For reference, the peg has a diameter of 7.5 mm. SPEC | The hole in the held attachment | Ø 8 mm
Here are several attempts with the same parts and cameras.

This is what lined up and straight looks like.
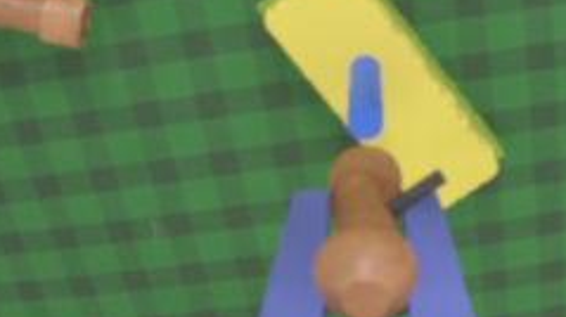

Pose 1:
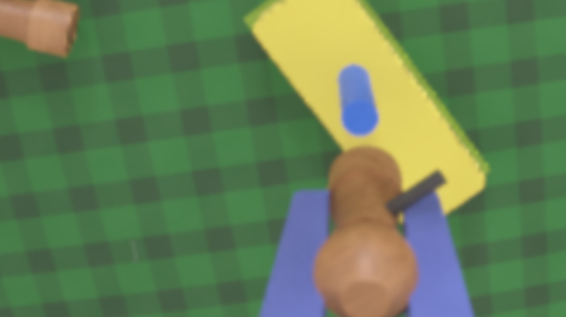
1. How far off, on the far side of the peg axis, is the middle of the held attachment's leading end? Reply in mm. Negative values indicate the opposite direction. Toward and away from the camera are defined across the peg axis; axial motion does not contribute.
4
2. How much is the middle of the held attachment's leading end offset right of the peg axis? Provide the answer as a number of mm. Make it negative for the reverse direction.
-1
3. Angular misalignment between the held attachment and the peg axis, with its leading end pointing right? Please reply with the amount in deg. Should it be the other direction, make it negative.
3.8
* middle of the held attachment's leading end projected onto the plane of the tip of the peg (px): (359, 136)
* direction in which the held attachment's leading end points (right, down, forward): [0.00, -0.33, 0.94]

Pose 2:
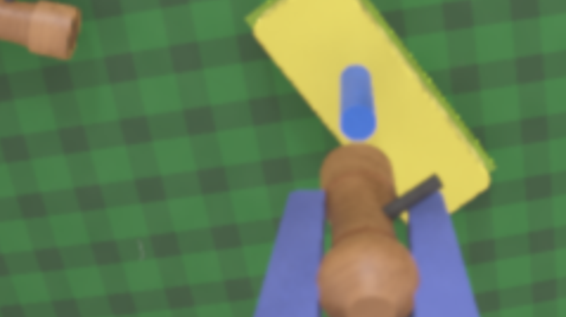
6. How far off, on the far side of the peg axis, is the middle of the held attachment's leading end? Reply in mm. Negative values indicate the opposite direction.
1
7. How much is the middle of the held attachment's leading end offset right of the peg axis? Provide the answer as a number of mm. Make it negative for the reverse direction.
-1
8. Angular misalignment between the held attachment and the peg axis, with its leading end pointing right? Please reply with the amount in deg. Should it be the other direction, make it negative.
-1.5
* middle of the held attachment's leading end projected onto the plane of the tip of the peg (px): (355, 130)
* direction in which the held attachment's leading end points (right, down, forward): [-0.06, -0.41, 0.91]

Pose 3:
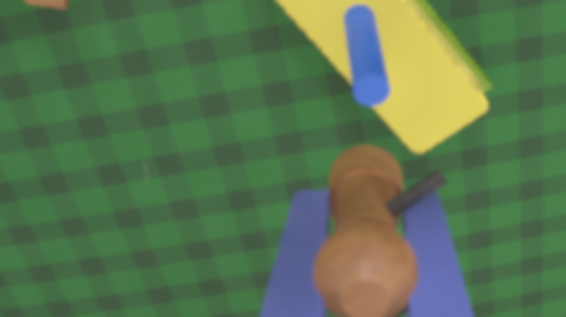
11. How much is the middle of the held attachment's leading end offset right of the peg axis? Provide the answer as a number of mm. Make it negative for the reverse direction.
-4
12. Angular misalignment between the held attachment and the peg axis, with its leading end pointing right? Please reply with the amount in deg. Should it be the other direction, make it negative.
3.3
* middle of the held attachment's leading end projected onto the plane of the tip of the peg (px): (353, 92)
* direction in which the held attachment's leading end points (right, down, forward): [0.00, -0.33, 0.94]

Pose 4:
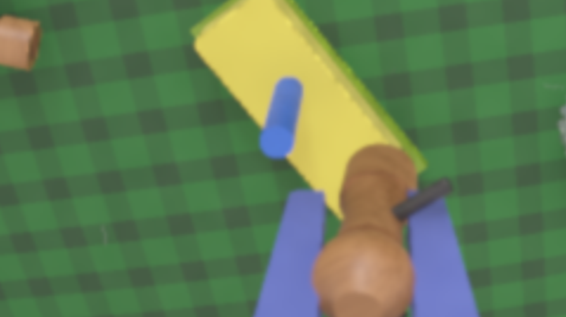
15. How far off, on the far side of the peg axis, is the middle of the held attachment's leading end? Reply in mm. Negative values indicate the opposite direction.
-13
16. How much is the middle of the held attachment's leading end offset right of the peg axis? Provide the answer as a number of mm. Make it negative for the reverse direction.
21
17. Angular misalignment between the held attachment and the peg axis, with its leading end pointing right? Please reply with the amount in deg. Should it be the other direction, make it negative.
5.1
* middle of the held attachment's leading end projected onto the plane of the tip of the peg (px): (378, 98)
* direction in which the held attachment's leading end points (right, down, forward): [0.10, -0.39, 0.92]

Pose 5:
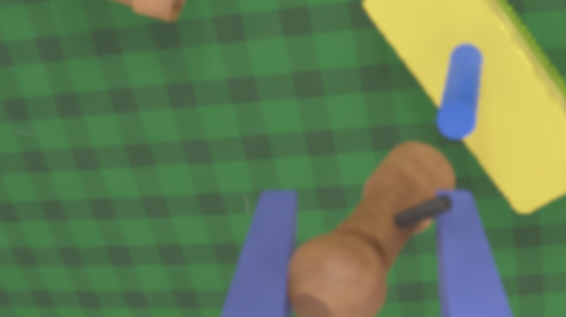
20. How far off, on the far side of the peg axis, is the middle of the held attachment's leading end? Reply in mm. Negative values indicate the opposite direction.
2
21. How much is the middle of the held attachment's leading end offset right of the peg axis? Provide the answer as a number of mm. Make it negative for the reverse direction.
-5
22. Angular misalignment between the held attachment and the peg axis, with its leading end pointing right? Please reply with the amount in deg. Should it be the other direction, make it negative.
16.3
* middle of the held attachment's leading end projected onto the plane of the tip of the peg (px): (431, 126)
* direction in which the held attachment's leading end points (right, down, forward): [0.44, -0.44, 0.78]

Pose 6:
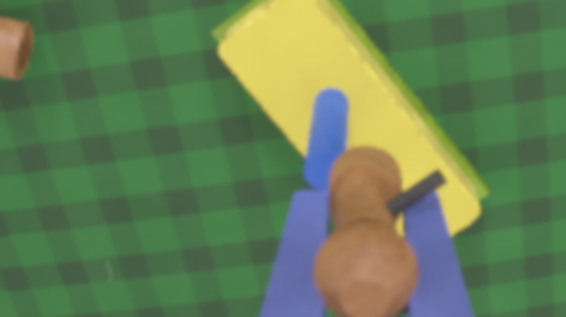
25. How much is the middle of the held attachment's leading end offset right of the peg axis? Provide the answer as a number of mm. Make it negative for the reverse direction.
7
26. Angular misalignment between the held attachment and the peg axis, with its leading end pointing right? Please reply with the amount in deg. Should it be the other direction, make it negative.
0.0
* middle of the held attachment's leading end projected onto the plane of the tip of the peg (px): (365, 172)
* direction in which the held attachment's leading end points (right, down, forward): [0.00, -0.33, 0.94]

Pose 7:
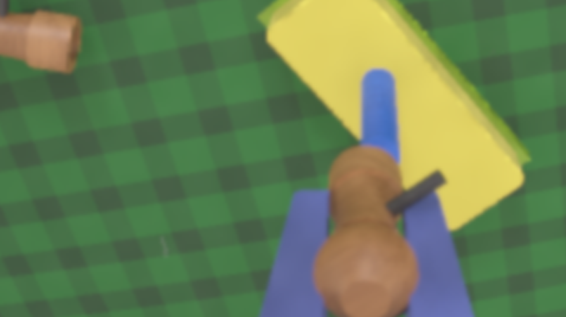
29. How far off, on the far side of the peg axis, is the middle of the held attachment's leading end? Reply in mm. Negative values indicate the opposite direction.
-1
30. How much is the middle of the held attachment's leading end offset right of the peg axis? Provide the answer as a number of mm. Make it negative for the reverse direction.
-3
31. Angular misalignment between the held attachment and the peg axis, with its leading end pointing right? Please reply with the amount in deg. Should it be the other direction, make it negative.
-0.2
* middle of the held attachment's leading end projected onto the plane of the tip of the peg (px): (365, 151)
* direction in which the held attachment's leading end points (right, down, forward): [0.00, -0.33, 0.94]
